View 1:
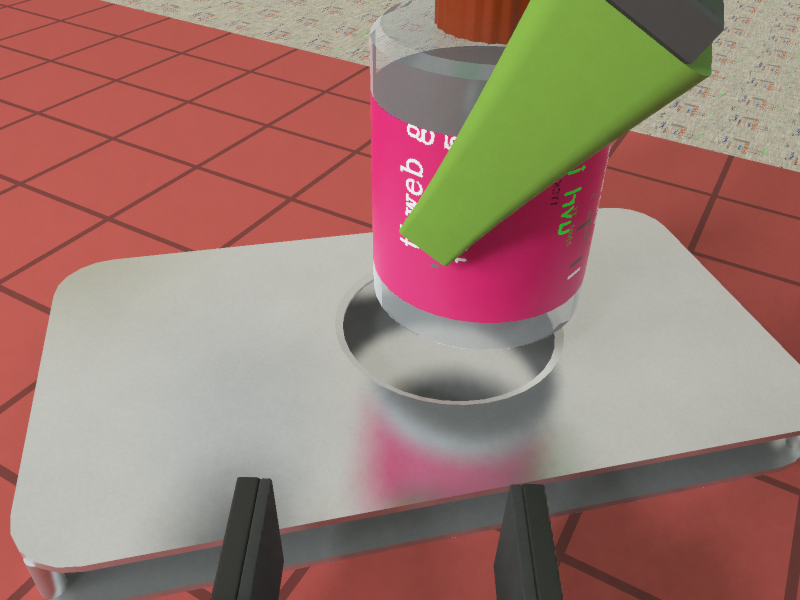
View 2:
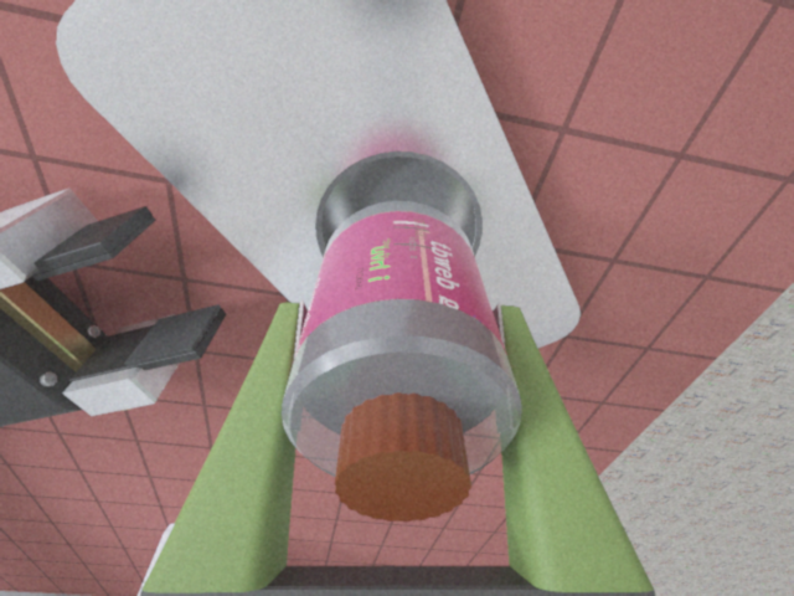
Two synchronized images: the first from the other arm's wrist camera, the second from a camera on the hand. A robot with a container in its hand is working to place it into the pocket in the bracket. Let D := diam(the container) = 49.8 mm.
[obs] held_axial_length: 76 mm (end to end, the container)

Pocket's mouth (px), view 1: (449, 321)
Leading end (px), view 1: (475, 288)
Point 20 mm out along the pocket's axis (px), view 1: (455, 257)
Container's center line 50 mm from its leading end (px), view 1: (493, 91)
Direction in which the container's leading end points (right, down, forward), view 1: [-0.01, 0.79, 0.61]
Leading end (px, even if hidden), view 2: (398, 268)
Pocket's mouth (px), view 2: (399, 235)
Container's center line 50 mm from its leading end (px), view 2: (400, 382)
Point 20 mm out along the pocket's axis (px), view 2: (399, 266)
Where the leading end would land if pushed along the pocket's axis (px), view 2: (398, 249)
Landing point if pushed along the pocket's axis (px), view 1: (470, 326)

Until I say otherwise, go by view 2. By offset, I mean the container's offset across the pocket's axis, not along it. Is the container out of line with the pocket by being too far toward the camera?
No

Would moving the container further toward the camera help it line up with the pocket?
Yes

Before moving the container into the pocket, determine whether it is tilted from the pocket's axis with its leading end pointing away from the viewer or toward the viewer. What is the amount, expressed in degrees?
Away, 2 degrees

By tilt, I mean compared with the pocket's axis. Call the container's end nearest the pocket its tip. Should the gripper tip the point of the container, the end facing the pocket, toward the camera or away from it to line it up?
Toward the camera

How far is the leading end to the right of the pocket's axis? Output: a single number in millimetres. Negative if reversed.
-0.3

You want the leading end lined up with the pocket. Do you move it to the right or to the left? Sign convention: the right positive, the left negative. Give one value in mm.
0.3
